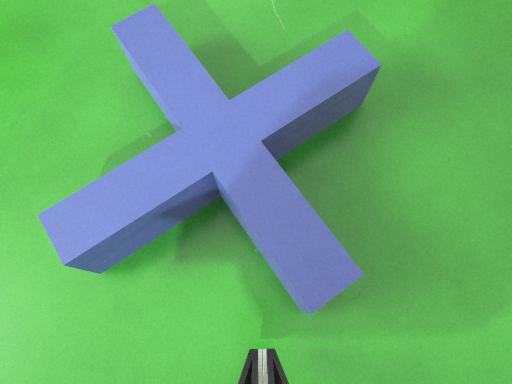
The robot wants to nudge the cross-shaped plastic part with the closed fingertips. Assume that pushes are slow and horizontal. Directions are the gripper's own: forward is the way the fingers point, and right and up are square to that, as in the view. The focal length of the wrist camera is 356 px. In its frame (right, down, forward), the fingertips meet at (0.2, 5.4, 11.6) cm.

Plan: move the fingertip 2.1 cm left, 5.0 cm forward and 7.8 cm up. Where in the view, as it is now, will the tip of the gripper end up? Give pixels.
(202, 110)

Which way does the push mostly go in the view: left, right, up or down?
up

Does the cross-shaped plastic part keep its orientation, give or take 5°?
No

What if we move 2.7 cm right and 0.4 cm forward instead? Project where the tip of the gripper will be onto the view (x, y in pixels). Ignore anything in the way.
(342, 347)
